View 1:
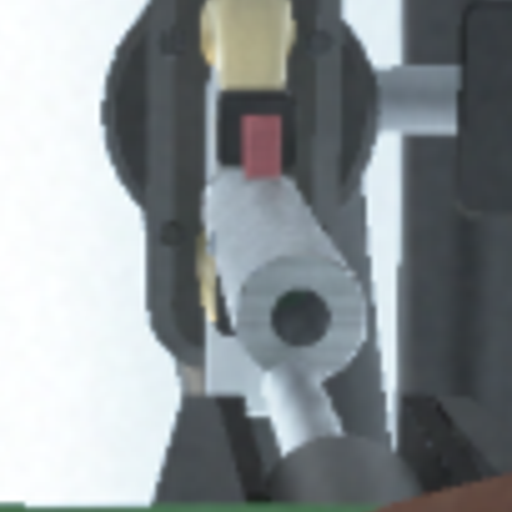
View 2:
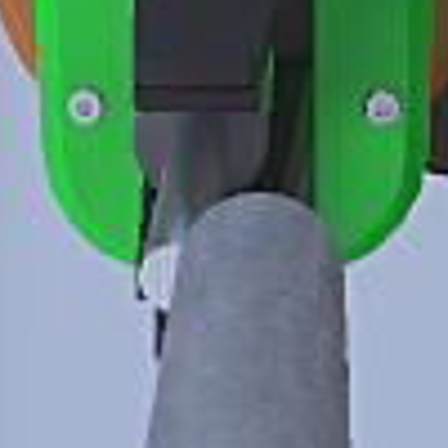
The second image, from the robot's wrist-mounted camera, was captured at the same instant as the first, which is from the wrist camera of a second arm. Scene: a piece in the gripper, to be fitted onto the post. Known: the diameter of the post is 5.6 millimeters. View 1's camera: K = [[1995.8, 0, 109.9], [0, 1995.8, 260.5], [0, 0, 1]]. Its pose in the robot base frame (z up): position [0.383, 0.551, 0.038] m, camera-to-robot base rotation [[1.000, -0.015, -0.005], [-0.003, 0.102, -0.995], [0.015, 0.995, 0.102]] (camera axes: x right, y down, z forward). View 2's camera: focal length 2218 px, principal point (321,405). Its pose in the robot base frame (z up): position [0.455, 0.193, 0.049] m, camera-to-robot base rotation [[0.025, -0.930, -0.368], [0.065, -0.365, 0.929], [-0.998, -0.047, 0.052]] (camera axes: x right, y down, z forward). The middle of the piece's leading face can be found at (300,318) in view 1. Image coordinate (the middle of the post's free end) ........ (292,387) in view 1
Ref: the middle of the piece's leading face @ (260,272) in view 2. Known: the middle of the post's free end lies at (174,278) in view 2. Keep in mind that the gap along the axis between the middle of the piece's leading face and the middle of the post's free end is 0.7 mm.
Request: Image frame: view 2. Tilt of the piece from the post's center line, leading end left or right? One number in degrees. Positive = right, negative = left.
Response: 0.0
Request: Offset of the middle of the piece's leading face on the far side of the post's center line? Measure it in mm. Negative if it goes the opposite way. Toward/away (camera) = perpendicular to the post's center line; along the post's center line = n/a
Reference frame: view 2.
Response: -2
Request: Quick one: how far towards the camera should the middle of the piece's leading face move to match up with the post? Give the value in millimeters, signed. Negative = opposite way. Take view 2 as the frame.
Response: -2
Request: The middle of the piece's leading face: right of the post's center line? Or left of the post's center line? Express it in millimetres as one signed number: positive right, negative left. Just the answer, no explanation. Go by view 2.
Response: 7
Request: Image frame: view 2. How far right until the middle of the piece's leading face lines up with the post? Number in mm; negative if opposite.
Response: -7
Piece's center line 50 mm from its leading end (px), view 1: (263,236)
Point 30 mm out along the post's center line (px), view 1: (268,325)
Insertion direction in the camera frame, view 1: [0.00, 0.17, -0.99]
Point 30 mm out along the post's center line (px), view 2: (148,421)
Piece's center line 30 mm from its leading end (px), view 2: (251,414)
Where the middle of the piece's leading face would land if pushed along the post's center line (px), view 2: (260,269)
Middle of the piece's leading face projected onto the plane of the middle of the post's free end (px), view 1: (301,319)
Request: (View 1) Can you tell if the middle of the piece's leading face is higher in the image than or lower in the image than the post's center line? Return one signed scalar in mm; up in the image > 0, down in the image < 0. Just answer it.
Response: 7
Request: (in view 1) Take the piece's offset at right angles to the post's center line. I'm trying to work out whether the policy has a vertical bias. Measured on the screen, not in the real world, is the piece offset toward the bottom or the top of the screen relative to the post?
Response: Top
